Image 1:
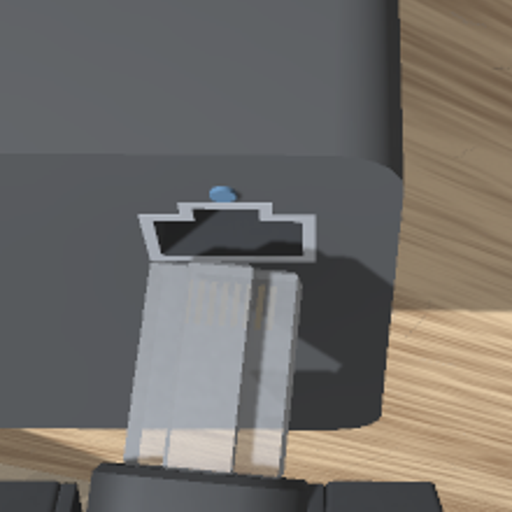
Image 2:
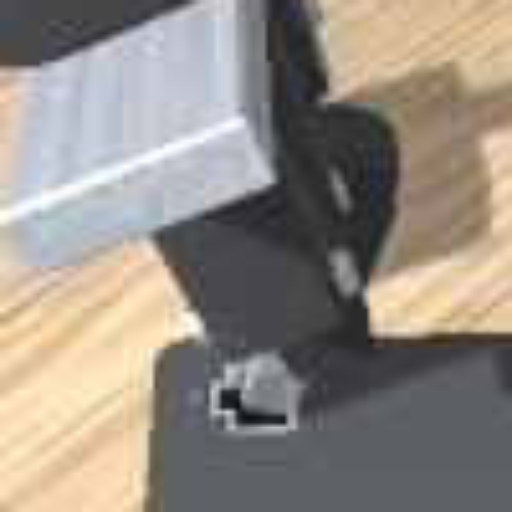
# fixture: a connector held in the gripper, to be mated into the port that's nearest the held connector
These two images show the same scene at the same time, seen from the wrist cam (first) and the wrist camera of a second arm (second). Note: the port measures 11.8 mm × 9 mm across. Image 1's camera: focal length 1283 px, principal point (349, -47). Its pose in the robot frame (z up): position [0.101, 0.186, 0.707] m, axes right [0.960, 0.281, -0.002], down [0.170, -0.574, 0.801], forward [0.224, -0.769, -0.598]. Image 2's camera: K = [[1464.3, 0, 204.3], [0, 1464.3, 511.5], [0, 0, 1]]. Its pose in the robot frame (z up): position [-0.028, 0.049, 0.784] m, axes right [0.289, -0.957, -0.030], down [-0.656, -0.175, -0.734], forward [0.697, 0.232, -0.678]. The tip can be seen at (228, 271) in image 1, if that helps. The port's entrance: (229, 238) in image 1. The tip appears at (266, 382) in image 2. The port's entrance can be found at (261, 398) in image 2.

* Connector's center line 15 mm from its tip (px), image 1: (205, 471)
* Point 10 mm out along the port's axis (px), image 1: (222, 360)
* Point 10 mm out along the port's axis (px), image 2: (261, 336)
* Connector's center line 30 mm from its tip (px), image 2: (335, 197)
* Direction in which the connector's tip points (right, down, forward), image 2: [-0.24, 0.65, 0.72]
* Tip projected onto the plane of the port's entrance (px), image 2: (266, 397)
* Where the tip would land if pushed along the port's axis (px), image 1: (230, 242)

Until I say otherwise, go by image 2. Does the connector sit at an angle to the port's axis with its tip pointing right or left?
Left

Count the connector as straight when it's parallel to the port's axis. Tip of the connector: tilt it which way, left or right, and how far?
15° to the right

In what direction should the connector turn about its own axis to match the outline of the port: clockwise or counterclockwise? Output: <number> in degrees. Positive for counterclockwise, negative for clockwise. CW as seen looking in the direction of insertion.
-1

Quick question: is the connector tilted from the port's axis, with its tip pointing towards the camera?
No

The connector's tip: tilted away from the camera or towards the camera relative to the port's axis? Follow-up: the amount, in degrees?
Away, 5°

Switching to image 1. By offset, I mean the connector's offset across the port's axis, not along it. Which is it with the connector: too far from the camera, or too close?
Too far from the camera, 0.7 mm.

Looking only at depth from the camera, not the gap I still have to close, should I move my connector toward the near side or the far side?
Toward the near side.
